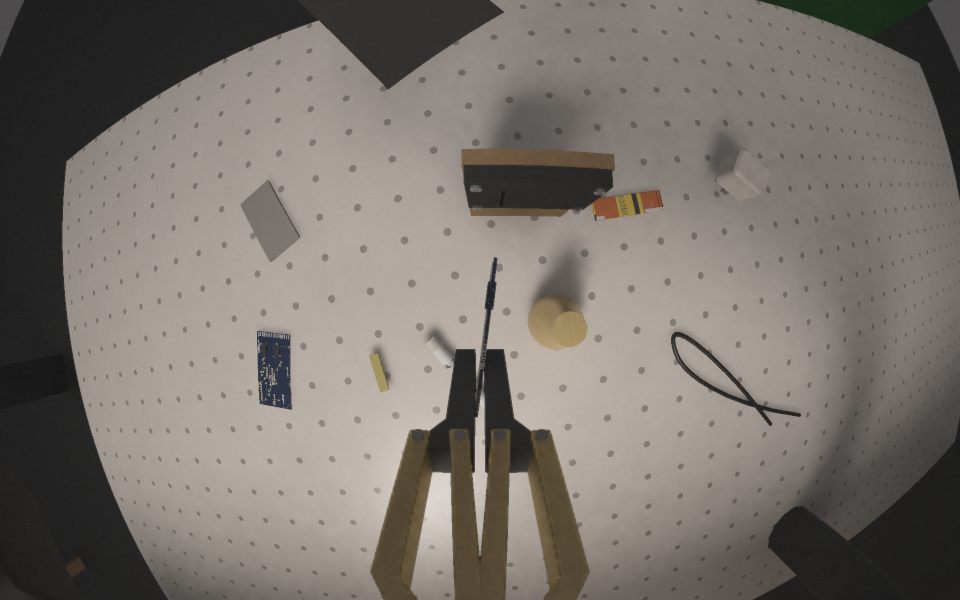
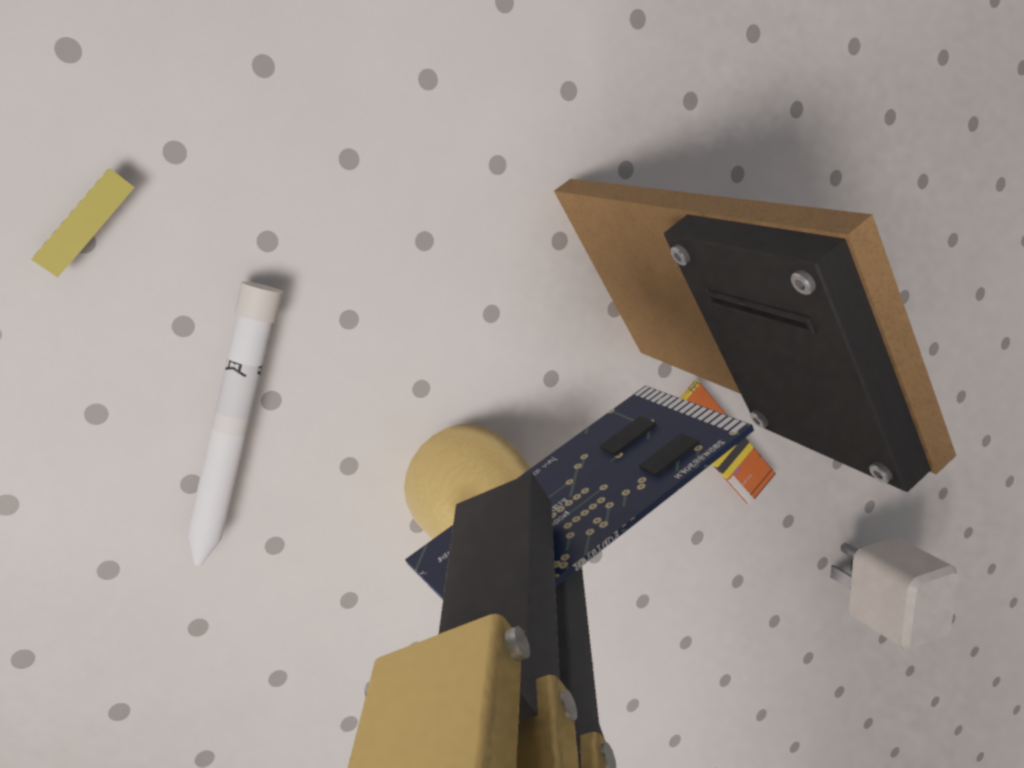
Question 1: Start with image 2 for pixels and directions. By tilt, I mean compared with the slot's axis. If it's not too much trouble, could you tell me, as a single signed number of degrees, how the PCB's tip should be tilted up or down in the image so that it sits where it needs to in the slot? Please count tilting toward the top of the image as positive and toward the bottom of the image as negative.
+3°

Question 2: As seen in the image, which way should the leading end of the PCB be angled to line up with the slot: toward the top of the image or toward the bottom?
top

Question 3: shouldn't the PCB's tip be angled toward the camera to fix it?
yes

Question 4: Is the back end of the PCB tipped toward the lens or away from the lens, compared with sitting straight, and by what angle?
Toward the lens, 8°

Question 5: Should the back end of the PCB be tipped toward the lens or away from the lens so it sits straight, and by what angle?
Away from the lens, 8°

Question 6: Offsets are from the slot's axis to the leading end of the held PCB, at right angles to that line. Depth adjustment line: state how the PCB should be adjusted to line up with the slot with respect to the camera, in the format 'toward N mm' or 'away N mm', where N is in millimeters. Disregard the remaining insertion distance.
away 19.3 mm
